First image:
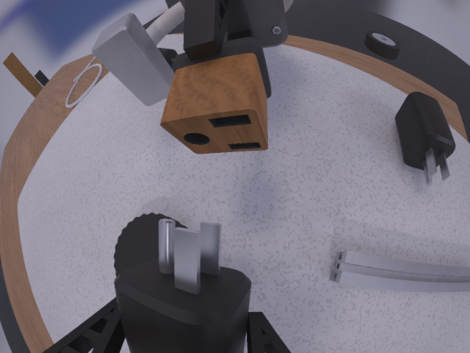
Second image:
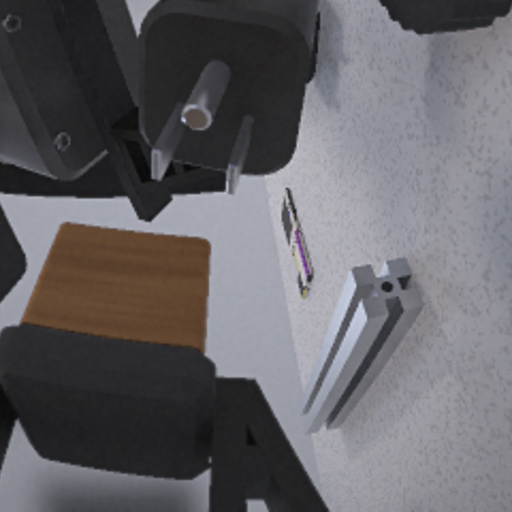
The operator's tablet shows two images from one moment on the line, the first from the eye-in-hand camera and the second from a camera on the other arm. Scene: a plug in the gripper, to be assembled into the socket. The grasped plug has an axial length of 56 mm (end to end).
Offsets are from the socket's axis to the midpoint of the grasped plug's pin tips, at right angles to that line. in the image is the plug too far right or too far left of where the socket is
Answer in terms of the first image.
too far left
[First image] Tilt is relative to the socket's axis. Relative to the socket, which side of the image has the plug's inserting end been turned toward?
Left
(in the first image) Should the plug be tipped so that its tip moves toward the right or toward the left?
Its tip should move toward the right.
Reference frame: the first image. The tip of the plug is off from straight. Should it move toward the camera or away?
away
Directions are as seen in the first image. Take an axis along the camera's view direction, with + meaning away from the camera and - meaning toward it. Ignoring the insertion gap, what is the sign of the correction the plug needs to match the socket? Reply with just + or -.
-
